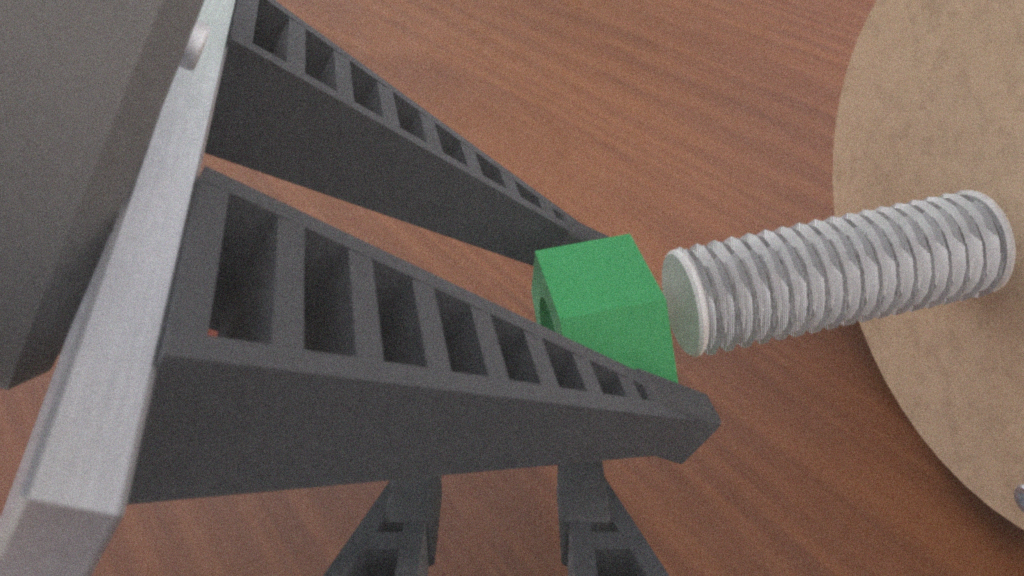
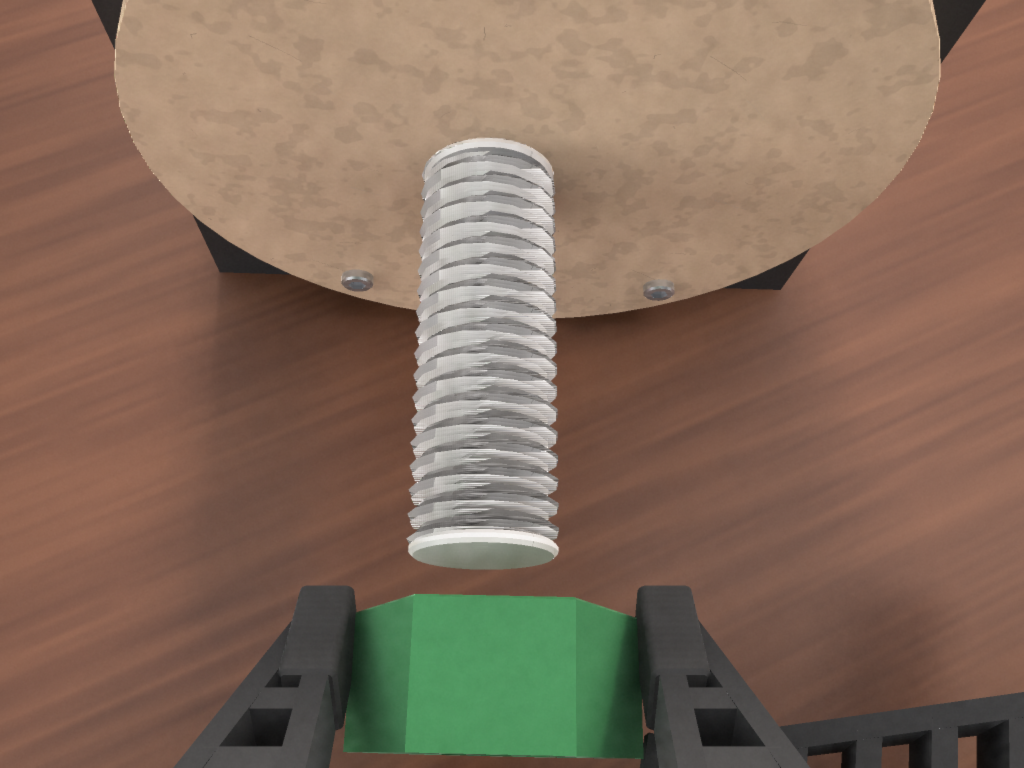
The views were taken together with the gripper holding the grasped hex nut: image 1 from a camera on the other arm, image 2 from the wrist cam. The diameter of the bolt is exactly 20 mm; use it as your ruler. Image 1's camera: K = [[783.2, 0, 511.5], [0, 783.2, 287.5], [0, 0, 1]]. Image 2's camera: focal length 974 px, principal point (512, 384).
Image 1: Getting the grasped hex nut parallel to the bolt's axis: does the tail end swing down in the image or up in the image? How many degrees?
down, 1 deg
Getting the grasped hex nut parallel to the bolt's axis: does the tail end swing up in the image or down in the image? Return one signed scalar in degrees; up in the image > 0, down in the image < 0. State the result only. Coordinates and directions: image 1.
-1
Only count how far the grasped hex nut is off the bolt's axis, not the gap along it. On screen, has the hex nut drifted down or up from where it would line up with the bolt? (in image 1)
Down
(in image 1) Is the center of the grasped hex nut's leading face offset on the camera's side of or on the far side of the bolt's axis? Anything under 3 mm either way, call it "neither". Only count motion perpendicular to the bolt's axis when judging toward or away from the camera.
neither
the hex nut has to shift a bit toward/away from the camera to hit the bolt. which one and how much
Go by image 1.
toward, 1.7 mm
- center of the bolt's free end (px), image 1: (679, 304)
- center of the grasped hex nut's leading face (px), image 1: (646, 336)
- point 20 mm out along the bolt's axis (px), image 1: (569, 327)
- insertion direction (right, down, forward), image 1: [0.98, -0.20, 0.10]
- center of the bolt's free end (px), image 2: (483, 556)
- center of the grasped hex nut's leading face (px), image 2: (496, 614)
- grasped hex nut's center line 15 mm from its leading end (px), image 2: (493, 738)
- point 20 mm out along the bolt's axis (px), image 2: (480, 722)
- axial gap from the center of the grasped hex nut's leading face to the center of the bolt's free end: 6.7 mm
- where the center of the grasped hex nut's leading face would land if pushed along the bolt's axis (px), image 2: (497, 563)
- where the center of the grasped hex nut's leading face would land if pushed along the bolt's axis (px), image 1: (682, 328)
